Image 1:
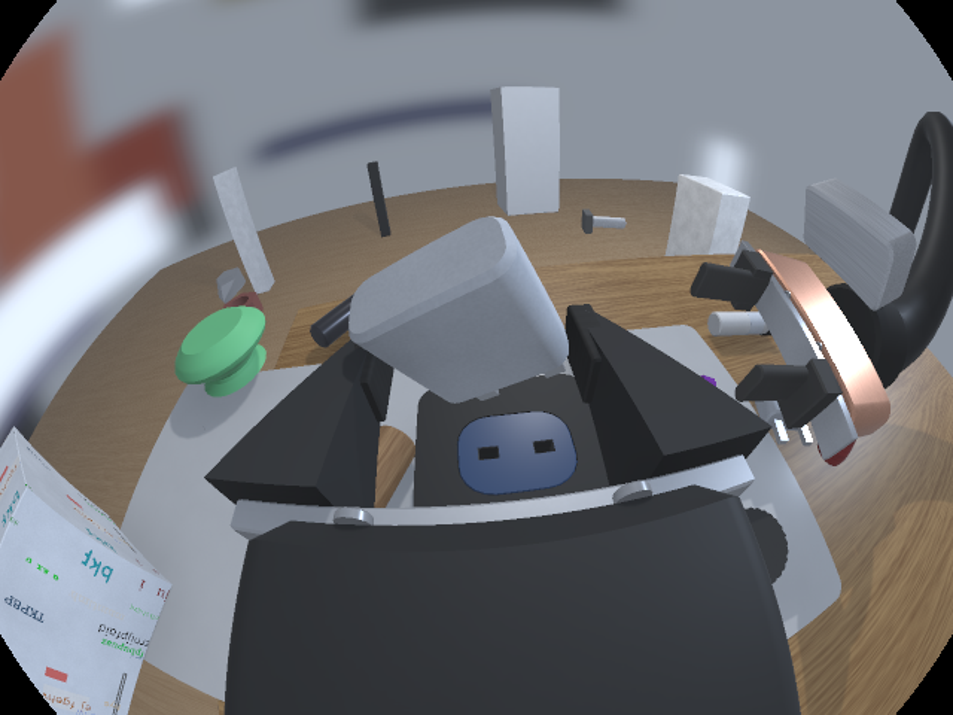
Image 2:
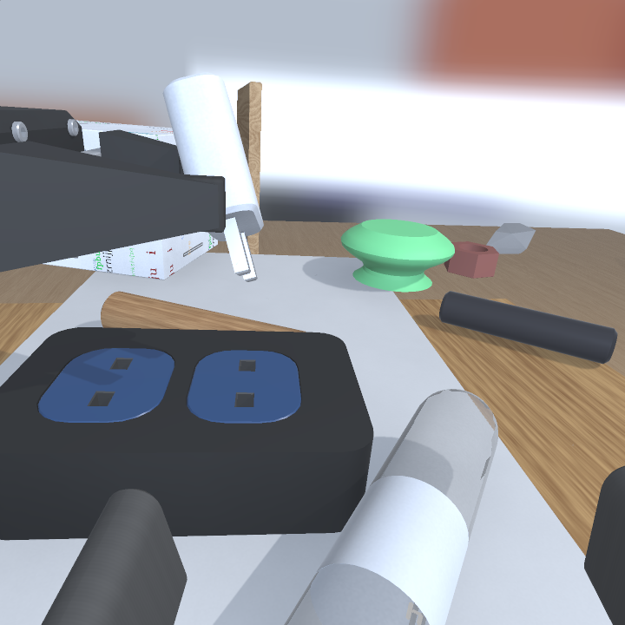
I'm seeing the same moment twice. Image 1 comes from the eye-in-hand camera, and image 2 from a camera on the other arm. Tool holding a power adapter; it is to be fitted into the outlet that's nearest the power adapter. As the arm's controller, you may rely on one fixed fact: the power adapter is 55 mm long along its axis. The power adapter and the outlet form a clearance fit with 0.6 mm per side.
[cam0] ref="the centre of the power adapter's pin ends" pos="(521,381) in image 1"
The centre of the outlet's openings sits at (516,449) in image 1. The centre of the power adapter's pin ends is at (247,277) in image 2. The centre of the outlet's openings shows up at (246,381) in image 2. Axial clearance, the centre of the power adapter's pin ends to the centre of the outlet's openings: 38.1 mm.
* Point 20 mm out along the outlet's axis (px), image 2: (246,328)
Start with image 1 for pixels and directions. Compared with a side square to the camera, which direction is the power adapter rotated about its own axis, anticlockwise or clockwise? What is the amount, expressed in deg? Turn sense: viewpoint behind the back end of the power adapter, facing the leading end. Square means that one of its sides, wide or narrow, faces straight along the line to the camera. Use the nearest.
Clockwise, 28 degrees
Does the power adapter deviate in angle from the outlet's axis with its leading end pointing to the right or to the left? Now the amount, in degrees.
Right, 21 degrees
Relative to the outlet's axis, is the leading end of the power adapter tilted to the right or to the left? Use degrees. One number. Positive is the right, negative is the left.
+21
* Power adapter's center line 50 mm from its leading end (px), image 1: (431,288)
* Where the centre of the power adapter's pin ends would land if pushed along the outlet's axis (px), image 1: (519,449)
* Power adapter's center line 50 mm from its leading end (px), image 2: (206,120)
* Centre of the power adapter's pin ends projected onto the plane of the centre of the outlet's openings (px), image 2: (246,383)
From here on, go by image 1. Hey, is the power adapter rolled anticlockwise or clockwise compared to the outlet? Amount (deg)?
Clockwise, 1 degree
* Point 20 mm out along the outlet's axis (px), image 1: (517,418)
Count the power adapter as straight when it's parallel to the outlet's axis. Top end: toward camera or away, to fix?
away
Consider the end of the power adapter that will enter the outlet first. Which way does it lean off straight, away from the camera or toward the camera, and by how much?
Away from the camera, 22°
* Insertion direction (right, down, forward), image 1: [0.07, 0.75, 0.66]
